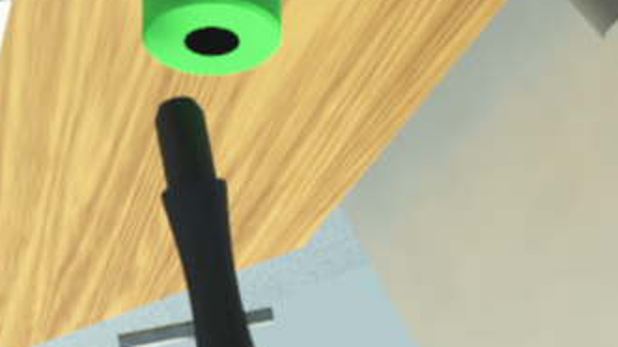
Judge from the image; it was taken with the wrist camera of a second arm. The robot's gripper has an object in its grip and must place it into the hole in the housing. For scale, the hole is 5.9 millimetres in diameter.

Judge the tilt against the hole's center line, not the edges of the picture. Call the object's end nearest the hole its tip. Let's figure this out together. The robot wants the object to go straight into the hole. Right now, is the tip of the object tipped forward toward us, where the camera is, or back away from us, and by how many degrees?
Forward toward us, 2.2 degrees.
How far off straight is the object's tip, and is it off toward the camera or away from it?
2.2°, toward the camera
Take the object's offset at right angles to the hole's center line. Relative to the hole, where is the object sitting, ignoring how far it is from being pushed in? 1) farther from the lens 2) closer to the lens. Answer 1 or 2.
1
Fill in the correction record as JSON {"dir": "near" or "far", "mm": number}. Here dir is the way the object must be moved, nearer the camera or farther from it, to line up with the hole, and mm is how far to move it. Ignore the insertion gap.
{"dir": "near", "mm": 2.3}
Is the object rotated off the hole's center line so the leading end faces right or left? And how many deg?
Left, 11.0°
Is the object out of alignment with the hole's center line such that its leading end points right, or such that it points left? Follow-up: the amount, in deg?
Left, 11.0°
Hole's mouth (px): x=211, y=42
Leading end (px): x=176, y=105
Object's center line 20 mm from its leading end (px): x=212, y=284
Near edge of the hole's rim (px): x=212, y=26
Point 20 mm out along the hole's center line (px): x=211, y=224
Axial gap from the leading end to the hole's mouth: 5.9 mm
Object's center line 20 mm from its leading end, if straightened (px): x=176, y=285
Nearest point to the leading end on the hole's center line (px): x=211, y=95
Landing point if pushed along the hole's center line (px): x=176, y=53
